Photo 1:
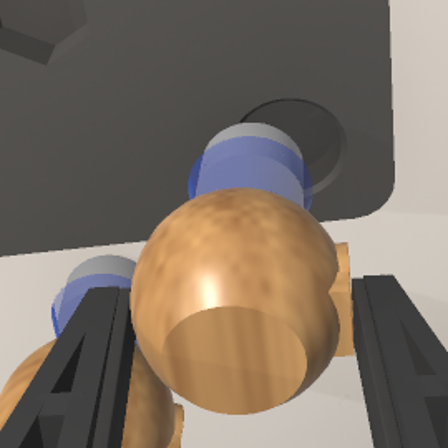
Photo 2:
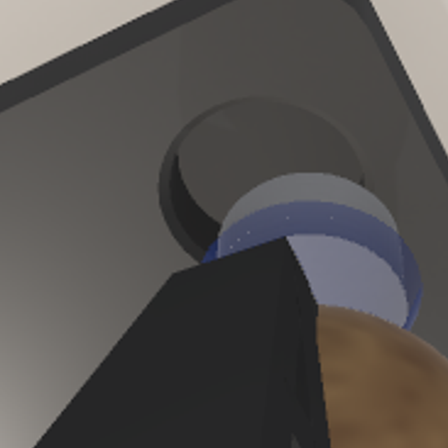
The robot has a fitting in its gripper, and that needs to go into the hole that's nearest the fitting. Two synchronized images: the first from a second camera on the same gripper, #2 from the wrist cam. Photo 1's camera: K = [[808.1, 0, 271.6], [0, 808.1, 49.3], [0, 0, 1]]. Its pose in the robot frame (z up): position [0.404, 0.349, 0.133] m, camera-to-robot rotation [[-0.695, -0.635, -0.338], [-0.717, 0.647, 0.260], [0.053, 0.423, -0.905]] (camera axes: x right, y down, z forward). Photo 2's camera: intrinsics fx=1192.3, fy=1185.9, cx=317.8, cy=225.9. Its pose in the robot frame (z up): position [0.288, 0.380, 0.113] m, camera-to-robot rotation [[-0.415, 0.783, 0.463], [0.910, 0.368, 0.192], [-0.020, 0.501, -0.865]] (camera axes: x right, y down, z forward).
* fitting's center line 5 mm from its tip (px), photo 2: (309, 275)
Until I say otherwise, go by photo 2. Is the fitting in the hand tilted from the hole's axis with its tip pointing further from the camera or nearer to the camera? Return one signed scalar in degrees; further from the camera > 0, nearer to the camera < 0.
-4
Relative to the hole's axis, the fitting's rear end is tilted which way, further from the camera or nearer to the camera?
further
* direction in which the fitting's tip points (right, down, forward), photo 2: [-0.01, -0.57, 0.82]
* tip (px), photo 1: (253, 164)
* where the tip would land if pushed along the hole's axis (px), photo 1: (252, 161)
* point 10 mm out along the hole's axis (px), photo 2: (260, 247)
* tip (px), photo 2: (309, 244)
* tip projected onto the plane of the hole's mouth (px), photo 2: (309, 240)
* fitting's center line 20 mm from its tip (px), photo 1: (246, 234)
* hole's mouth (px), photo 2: (266, 195)
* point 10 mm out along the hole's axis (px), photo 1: (292, 182)
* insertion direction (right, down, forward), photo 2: [0.02, -0.50, 0.87]
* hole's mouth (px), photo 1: (288, 150)
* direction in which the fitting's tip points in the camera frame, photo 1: [0.03, -0.42, 0.91]
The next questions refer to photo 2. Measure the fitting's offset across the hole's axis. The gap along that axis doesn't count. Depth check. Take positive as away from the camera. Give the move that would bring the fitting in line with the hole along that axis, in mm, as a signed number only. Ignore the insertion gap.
-4.8
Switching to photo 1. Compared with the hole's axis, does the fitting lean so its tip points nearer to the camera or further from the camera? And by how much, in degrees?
1° further
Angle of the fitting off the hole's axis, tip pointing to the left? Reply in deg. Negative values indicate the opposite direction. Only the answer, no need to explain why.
-5
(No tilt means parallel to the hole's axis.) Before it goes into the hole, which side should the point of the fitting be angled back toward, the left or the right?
It should be angled back toward the left.
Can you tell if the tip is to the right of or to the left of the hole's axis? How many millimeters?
6.5 mm left
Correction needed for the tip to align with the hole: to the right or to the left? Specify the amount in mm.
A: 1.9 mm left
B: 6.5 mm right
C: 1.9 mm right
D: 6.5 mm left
B
